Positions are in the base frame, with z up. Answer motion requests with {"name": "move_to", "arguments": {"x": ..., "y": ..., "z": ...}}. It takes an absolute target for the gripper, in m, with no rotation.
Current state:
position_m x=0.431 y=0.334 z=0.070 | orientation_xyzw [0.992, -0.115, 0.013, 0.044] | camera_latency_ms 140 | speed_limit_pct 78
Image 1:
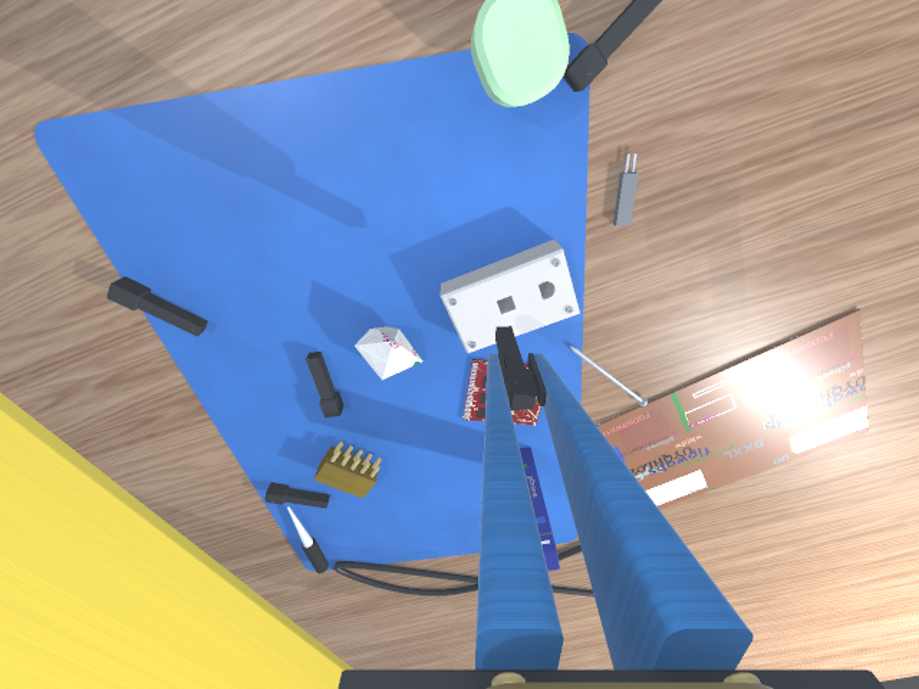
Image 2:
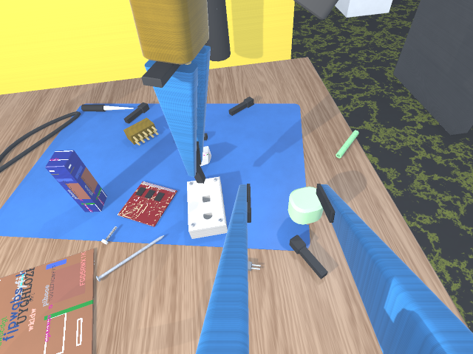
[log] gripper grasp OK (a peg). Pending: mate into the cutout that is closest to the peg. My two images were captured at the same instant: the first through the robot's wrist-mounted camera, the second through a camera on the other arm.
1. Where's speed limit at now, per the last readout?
78%
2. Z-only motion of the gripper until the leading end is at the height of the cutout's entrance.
{"name": "move_to", "arguments": {"x": 0.431, "y": 0.334, "z": 0.042}}
